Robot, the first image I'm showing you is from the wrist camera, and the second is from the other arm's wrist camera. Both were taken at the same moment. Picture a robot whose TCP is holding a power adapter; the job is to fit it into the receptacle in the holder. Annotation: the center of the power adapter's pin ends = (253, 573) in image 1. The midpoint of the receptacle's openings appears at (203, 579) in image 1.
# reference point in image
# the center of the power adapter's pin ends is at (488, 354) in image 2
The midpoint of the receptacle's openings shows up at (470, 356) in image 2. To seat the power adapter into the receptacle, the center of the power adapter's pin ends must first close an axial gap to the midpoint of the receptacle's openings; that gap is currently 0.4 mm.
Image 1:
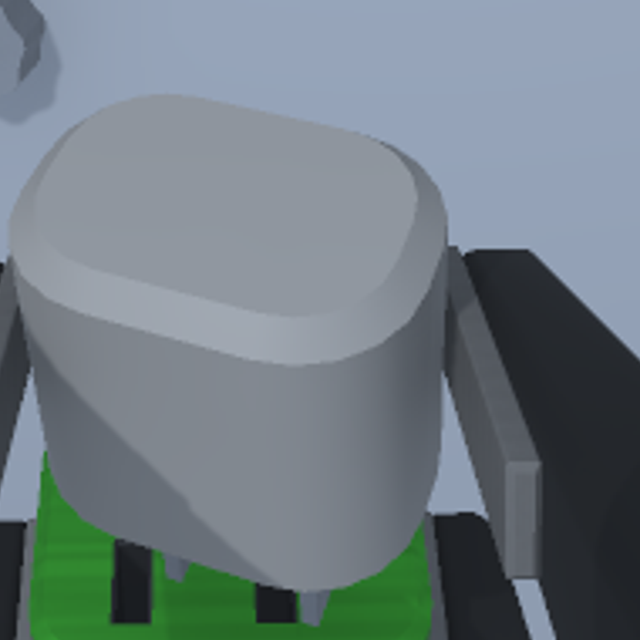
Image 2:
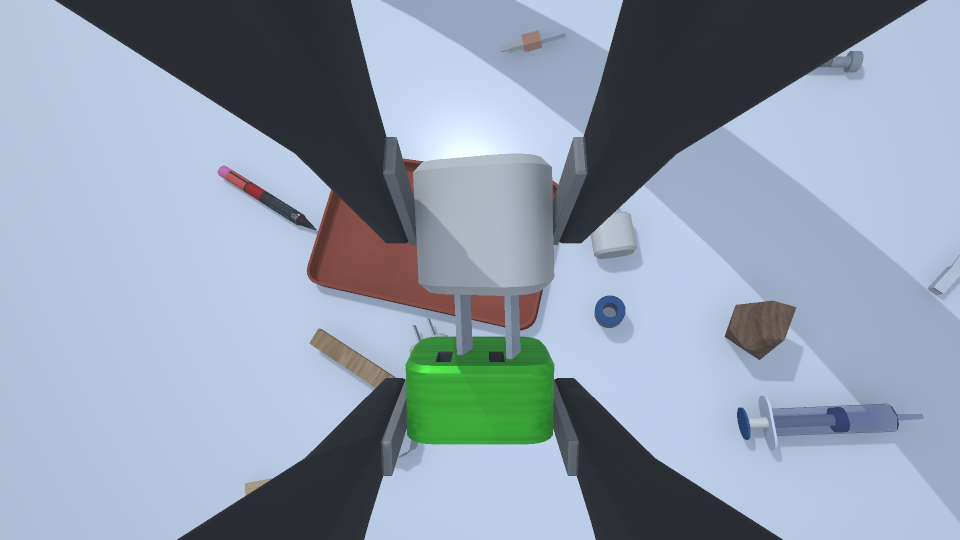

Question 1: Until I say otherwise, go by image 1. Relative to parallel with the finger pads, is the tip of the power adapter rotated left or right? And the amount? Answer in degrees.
right, 2.2°
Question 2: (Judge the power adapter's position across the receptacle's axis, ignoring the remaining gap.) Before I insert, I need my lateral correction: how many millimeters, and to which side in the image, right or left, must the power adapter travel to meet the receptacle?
4.5 mm, left
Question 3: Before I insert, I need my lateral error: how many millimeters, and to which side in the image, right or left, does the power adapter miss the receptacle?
4.5 mm, right
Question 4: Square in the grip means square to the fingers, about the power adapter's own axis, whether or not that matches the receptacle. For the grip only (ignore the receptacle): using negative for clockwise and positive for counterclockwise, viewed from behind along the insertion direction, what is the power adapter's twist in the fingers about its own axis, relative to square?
-22.0°
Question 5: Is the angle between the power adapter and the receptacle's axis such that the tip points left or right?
right
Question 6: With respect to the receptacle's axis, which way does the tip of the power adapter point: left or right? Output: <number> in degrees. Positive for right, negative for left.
2.2
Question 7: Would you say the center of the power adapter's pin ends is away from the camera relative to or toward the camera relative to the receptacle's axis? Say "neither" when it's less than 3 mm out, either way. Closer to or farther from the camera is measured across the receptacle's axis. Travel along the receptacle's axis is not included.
neither
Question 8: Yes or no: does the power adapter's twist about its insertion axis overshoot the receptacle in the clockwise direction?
Yes
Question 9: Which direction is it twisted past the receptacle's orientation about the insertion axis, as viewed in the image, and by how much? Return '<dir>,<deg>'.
clockwise,22.0
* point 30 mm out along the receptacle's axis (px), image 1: (193, 356)
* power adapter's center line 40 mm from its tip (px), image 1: (229, 258)
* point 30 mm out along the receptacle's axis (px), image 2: (470, 233)
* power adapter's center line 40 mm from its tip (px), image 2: (482, 189)
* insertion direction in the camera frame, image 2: [0.00, 0.99, 0.12]
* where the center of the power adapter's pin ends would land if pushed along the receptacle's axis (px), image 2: (488, 356)
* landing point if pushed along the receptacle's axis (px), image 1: (253, 576)
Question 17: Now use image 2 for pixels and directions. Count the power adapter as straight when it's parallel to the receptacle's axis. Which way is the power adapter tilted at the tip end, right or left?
Right
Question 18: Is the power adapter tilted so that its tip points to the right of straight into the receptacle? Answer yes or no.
yes
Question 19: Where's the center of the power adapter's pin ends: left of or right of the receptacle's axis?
right
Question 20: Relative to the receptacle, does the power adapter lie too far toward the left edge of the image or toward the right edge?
It lies too far toward the right edge.
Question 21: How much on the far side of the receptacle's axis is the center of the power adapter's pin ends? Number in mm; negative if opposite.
0.2
